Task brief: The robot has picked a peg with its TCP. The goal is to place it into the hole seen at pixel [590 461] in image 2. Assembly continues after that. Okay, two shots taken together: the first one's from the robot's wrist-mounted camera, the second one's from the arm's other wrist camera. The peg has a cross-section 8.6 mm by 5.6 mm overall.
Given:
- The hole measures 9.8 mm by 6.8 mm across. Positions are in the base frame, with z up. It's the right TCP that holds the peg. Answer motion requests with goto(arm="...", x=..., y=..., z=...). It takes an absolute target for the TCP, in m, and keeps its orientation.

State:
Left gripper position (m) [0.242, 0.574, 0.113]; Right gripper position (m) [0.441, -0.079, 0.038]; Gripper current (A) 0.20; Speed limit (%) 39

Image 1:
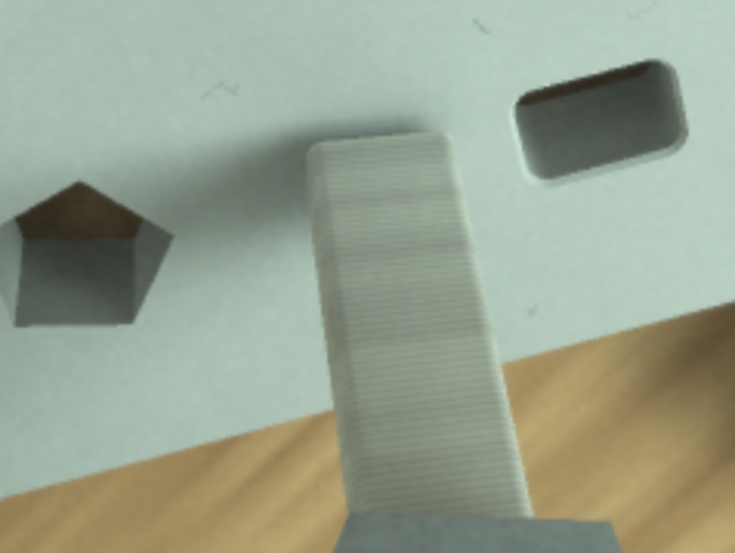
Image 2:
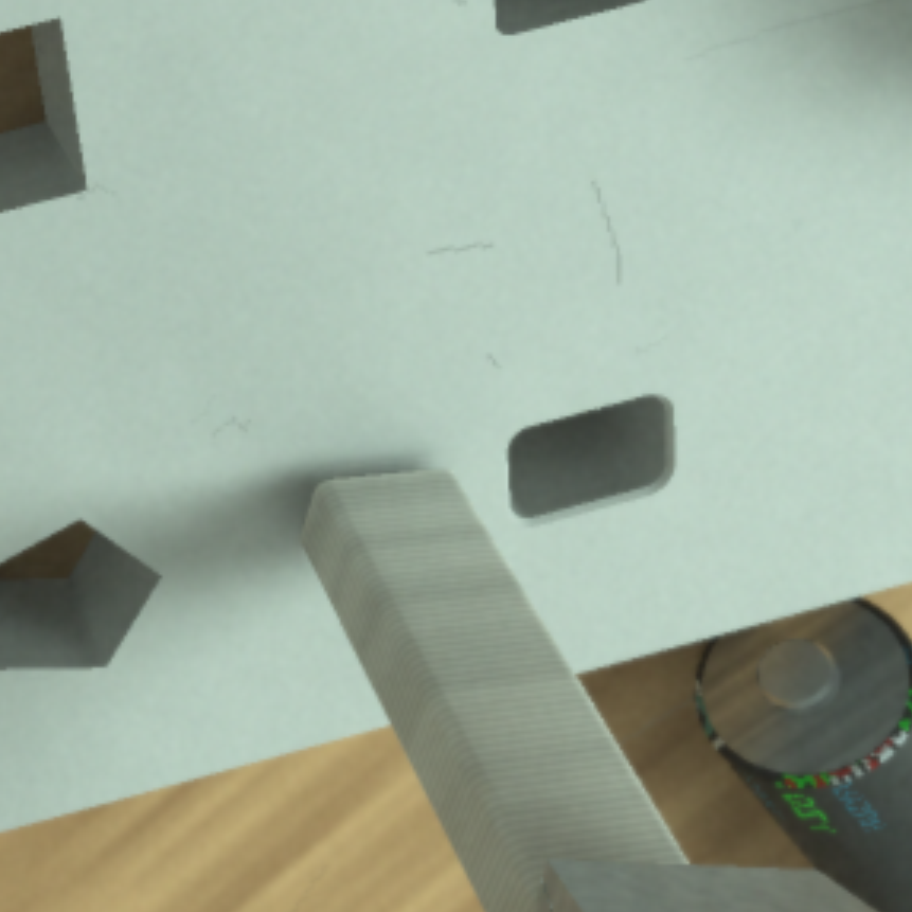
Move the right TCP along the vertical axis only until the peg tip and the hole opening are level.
goto(arm="right", x=0.441, y=-0.079, z=0.037)
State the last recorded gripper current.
0.20 A
